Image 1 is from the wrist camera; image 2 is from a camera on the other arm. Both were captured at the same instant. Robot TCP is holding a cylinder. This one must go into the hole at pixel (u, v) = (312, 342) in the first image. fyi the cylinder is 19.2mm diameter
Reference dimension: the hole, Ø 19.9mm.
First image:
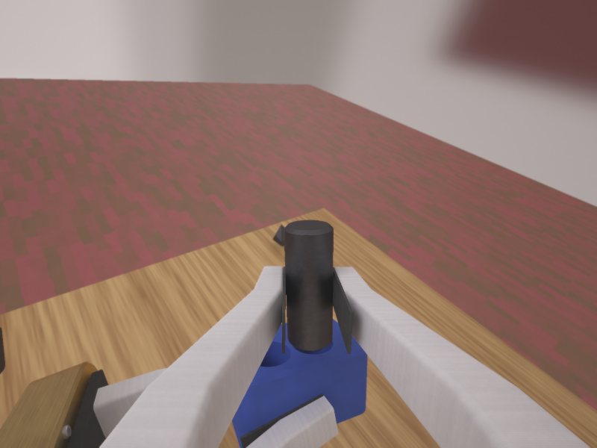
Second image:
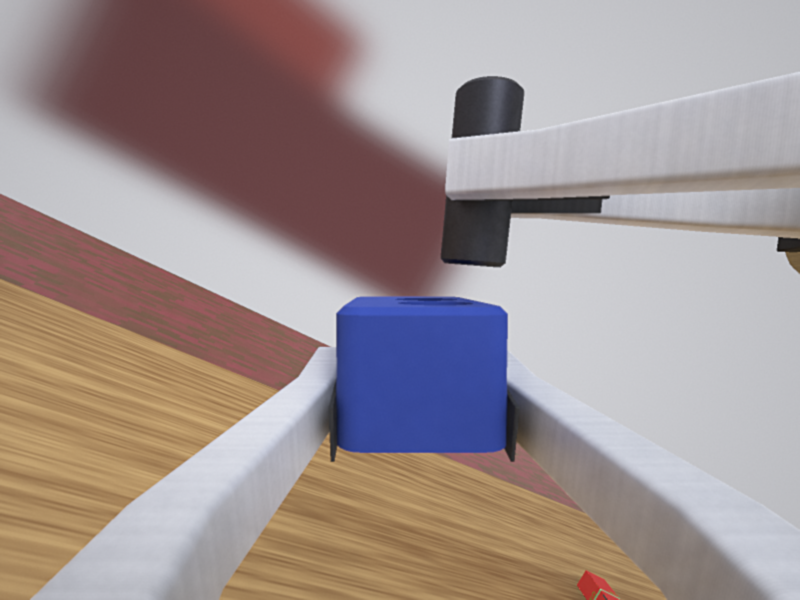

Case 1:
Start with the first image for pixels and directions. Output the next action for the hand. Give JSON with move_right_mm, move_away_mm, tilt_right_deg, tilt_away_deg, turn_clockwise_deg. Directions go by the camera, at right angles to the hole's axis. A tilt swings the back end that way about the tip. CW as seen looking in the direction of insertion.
{"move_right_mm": 1.1, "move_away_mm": 15.1, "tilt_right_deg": 1, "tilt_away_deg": 5, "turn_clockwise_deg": 0}
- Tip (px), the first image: [309, 338]
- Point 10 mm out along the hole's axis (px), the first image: [312, 323]
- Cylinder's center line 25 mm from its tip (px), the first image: [309, 285]
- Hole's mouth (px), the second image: [426, 299]
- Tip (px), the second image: [472, 265]
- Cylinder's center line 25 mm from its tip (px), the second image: [480, 180]
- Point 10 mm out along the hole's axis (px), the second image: [426, 267]
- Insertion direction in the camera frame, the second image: [0.00, 1.00, 0.06]
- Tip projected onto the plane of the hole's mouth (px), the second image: [471, 300]
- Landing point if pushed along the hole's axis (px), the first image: [309, 361]
